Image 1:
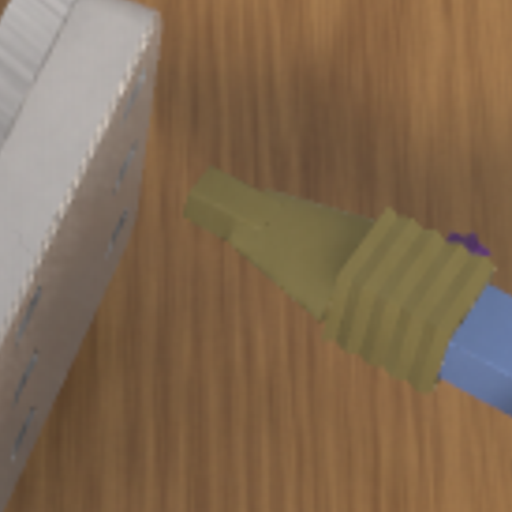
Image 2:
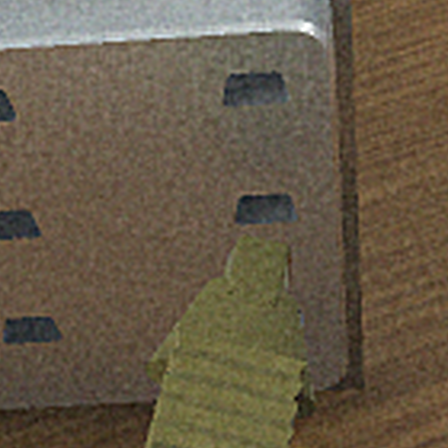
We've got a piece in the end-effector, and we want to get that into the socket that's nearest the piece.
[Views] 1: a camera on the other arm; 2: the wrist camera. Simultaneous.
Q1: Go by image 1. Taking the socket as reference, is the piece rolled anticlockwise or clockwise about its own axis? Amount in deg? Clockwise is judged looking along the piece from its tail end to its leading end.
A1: clockwise, 14 deg
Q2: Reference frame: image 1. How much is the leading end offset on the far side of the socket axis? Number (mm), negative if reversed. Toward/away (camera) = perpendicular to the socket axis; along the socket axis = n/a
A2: -2.2
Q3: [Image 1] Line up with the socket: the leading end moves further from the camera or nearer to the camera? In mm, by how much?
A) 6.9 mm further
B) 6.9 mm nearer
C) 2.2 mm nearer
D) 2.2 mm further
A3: D
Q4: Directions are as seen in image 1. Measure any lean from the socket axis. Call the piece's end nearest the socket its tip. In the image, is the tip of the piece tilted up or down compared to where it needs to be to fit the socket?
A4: up
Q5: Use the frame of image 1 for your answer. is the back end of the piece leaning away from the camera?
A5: no
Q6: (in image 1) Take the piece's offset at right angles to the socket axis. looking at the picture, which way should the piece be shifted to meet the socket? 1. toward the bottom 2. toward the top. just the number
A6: 1
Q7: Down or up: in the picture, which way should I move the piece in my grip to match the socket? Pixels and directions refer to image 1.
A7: down
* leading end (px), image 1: (198, 189)
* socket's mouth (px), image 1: (125, 165)
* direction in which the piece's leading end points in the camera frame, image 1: [-0.84, -0.43, 0.33]
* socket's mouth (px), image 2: (265, 209)
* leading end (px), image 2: (262, 253)
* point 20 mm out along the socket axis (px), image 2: (270, 339)
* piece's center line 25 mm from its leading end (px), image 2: (224, 416)
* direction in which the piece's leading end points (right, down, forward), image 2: [0.16, -0.57, 0.81]
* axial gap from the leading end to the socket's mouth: 9.4 mm
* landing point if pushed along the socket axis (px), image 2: (260, 194)
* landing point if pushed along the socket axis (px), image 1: (125, 159)
